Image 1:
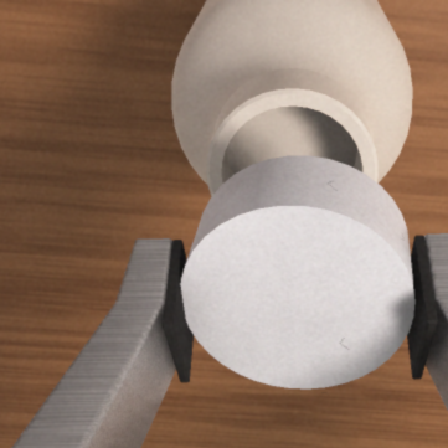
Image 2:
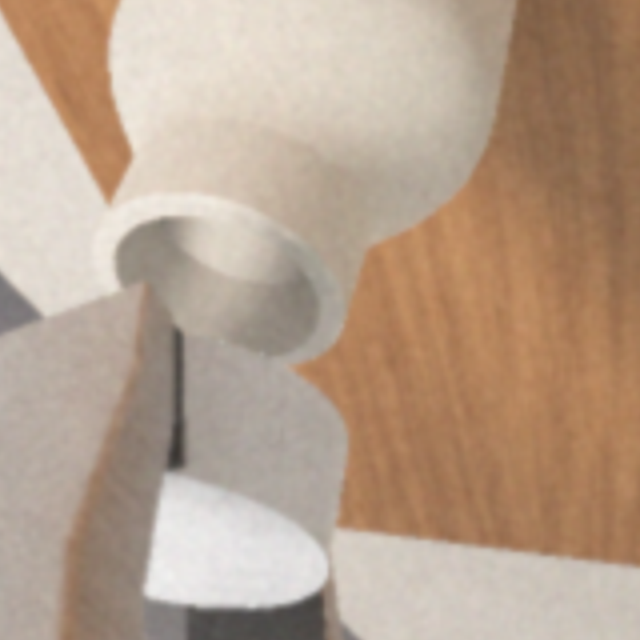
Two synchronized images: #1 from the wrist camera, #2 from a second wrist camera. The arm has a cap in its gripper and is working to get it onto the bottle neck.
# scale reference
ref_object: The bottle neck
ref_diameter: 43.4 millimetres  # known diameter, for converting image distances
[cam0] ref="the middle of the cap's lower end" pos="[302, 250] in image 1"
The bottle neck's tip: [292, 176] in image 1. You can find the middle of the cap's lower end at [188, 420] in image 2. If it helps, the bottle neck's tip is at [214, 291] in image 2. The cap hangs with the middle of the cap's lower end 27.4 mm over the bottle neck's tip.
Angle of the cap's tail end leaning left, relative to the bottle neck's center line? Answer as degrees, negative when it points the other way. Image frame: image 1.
+5
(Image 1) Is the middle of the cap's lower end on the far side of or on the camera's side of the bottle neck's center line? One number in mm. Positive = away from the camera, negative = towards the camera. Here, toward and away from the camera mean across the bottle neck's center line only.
+6.1
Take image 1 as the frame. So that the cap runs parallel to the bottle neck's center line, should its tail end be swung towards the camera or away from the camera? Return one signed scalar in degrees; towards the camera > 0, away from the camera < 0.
+5
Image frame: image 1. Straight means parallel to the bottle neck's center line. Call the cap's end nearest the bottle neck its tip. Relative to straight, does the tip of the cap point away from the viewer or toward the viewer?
toward
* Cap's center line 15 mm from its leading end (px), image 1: [298, 291]
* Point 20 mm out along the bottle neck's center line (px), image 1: [292, 211]
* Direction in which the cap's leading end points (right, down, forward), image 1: [0.08, -0.62, 0.78]
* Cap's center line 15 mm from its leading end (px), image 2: [166, 513]
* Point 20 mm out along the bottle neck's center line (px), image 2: [175, 389]
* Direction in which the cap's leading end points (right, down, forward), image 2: [0.21, -0.89, 0.40]
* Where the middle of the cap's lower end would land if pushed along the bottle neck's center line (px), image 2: [242, 280]
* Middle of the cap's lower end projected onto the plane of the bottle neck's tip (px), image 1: [301, 198]
